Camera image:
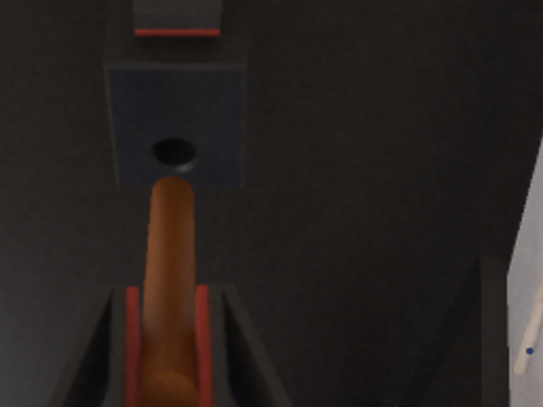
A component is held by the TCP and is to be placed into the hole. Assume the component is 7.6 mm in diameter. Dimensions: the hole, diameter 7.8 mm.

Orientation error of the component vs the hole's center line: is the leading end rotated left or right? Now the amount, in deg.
Left, 1°

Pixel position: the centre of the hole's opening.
[174, 155]

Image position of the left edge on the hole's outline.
[153, 154]

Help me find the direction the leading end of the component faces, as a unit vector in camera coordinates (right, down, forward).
[0.00, -0.43, 0.90]

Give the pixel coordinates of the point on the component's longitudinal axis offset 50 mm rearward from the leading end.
[169, 307]

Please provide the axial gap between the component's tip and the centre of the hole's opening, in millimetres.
9.6 mm

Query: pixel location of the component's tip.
[172, 195]

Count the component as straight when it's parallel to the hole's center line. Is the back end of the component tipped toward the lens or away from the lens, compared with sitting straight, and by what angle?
Toward the lens, 32°

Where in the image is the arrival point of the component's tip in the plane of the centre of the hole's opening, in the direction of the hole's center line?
[174, 155]

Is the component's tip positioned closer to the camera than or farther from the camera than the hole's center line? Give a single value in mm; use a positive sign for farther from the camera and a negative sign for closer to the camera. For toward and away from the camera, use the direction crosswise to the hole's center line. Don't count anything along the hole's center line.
0.0

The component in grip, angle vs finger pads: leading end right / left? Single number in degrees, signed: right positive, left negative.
1
